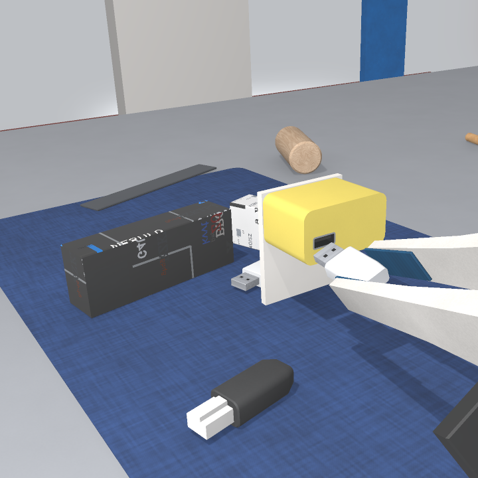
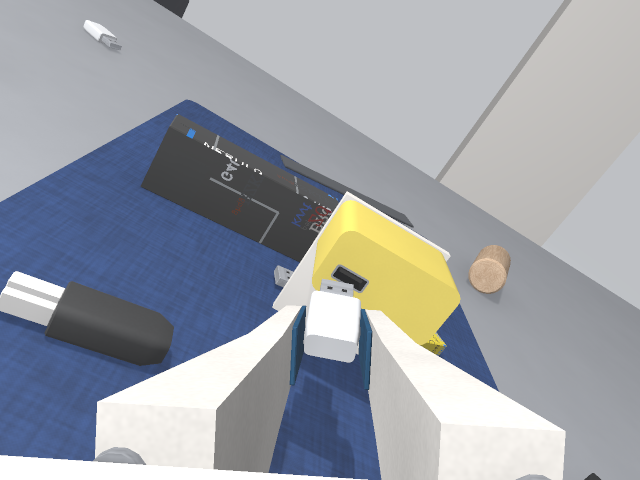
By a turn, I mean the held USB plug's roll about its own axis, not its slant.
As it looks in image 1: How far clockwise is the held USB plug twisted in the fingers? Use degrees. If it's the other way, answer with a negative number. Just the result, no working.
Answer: 7.9
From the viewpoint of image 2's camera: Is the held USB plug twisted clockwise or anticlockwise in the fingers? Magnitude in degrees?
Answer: clockwise, 7.9°
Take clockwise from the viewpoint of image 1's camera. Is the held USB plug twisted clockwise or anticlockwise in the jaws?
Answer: clockwise
